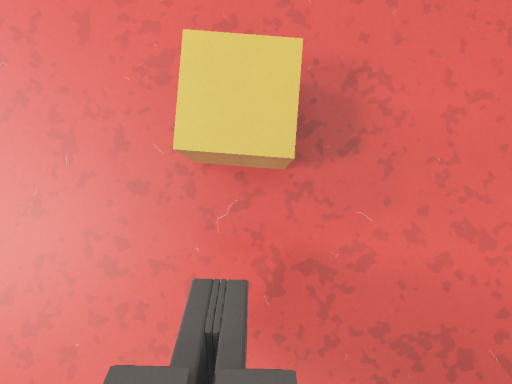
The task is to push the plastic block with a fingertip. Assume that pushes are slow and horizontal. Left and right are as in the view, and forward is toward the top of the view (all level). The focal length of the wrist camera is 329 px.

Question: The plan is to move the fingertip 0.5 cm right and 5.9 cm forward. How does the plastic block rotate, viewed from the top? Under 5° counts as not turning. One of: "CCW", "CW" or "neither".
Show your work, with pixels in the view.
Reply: The push goes from (221, 306) to (237, 126).
In the view, it goes mostly up.
The center of mass is at (240, 109). Projected to the push's height, it's at (239, 97).
The push's line passes through the center of mass.
Pushing up, through the center of mass, slides it with almost no turn.
Answer: neither
